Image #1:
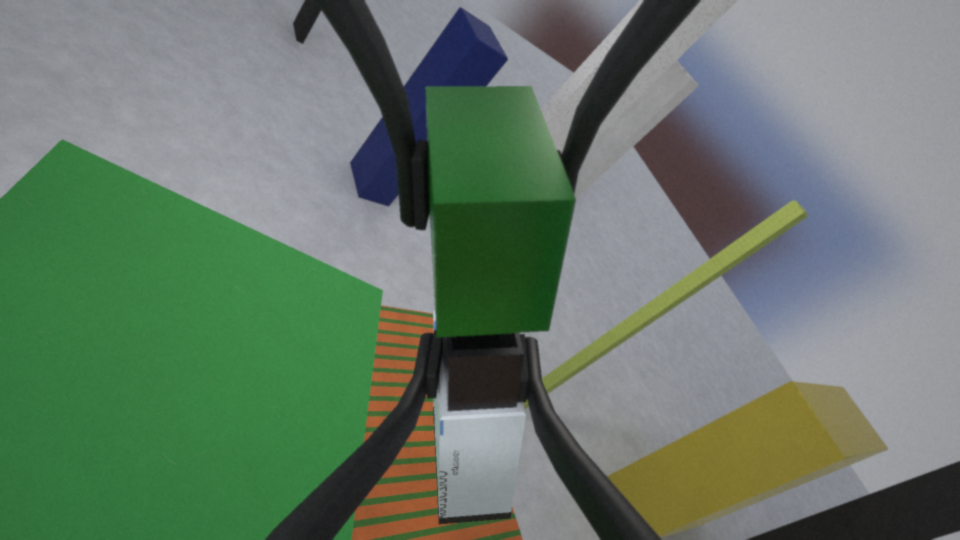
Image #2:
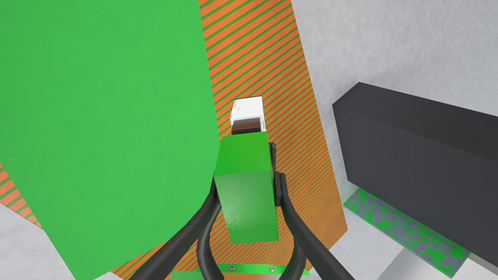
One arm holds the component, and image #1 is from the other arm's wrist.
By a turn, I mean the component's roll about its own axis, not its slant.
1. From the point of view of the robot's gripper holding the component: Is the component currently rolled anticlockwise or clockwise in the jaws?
Anticlockwise
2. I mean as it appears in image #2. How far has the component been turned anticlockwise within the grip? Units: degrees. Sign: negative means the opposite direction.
+10
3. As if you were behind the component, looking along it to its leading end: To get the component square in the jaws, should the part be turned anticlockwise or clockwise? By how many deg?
Clockwise, 10 degrees
